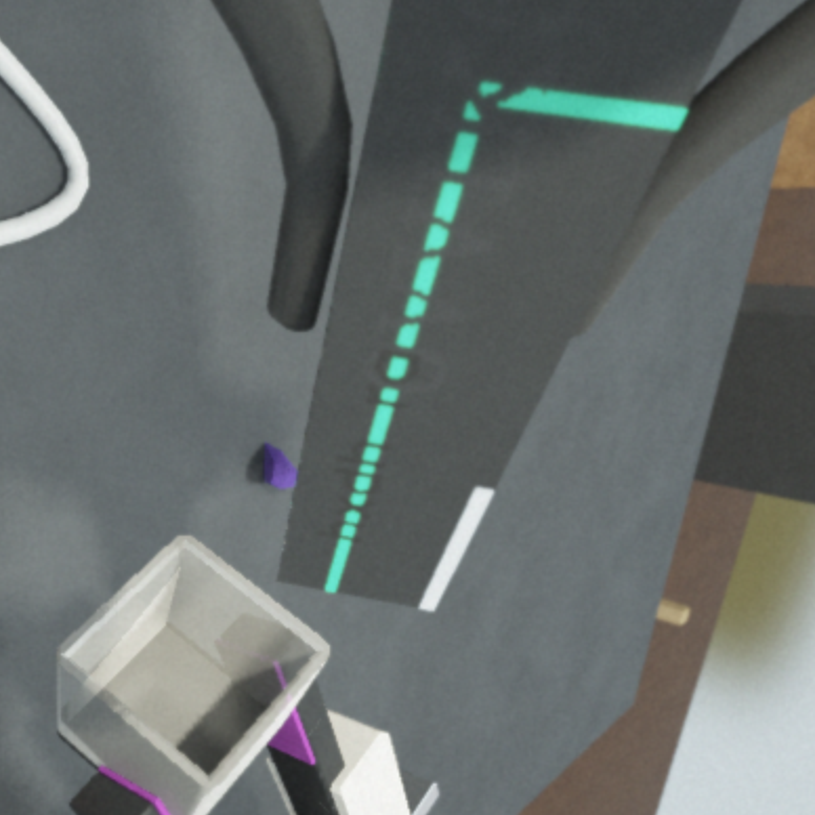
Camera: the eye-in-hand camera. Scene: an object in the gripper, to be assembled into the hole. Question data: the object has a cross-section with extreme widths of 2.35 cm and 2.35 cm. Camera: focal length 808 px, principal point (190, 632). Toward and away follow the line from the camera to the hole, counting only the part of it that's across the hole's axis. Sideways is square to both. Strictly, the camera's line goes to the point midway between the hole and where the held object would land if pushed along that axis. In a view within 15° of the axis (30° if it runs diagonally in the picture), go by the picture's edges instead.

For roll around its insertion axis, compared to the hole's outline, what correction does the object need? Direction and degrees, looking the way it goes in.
Clockwise 27°

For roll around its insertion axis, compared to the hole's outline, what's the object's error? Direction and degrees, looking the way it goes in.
Counterclockwise 27°

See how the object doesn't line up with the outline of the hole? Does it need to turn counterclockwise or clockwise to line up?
clockwise

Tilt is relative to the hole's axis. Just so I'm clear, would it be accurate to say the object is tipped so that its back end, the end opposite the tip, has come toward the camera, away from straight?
No

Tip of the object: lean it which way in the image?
Left

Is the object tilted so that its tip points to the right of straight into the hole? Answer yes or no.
yes

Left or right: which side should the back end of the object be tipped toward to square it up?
Right

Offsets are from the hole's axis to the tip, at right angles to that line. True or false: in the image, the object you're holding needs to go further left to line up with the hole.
True

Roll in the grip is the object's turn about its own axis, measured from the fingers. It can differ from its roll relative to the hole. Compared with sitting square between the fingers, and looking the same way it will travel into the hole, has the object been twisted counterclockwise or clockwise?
clockwise

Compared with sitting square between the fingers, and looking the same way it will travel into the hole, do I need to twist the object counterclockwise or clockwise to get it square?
counterclockwise

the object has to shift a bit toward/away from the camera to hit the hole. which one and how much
toward, 27.5 mm

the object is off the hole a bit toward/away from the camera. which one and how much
away, 27.5 mm
